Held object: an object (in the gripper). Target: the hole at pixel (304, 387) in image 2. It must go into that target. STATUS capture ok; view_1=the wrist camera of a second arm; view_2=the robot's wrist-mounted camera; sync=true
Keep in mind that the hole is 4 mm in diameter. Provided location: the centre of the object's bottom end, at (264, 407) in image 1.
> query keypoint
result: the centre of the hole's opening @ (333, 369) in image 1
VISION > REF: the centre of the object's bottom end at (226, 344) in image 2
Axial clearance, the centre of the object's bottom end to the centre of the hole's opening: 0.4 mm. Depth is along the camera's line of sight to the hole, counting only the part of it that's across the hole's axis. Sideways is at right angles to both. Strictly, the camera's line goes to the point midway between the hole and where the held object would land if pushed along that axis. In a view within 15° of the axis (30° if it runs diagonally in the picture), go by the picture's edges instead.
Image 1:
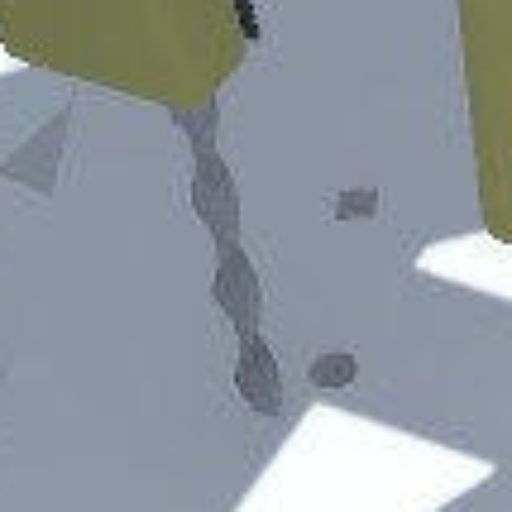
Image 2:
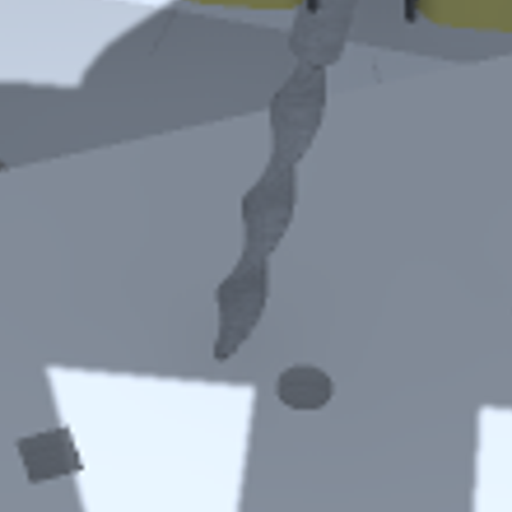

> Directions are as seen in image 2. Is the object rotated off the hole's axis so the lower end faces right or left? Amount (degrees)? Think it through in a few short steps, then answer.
Lower end at (226, 344)
30 mm back along its center line: (323, 20)
If it were straight, that would be at (236, 37)
The difference has a component of 85.8 px right
At about 16.52 px/mm, that's 85.8 / 16.52 = 5.2 mm
Its rear end leans asin(5.2 / 30) = 10° that way, so its lower end points left
Final answer: 10° left

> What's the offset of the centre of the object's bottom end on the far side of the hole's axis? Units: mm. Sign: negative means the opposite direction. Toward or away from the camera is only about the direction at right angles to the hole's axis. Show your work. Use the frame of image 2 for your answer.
Image 2: lower end at (226, 344), hole at (304, 387)
Image 1: lower end at (264, 407), hole at (333, 369)
Let g be the gap along the axis, d the offset away from image 2's camera, and s the offset to the right in image 2
s ≈ -5.6 mm
In image 2 it looks 2.6 mm out along the axis: 0.6 g + 0.8 d + 0.03 s = 2.6
In image 1 it looks -6.0 mm across the axis (right is positive): -0.77 d + 0.63 s = -6.0
Solving: g = 0.3 mm, d = 3.2 mm
Final answer: +3.2

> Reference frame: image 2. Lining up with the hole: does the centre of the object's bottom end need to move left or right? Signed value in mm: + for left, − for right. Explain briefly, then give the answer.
Lower end at (226, 344), hole at (304, 387)
Gap along the axis ≈ 0.4 mm
Pushed straight in, it lands at (226, 347)
Its miss has a component of 79.7 px left
Scale that way ≈ 14.26 px/mm
Offset = 79.7 / 14.26 = 5.6 mm
Final answer: -5.6

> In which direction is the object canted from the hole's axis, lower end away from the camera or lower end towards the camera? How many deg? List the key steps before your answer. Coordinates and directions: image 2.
Lower end at (226, 344)
30 mm back along its center line: (323, 20)
If it were straight, that would be at (236, 37)
The difference has a component of 28.5 px away from the camera
At about 11.43 px/mm, that's 28.5 / 11.43 = 2.5 mm
Its rear end leans asin(2.5 / 30) = 5° that way, so its lower end points towards the camera
Final answer: 5° towards
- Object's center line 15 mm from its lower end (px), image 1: (228, 255)
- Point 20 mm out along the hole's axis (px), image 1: (285, 197)
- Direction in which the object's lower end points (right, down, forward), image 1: [0.04, 0.78, 0.62]
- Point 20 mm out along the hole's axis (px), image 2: (318, 197)
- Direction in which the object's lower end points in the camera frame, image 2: [-0.27, 0.74, 0.62]
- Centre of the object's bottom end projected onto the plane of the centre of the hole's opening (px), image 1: (265, 410)

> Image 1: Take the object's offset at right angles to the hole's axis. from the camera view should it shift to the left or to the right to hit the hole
to the right

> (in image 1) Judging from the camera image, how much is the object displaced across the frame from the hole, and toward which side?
6.0 mm toward the left
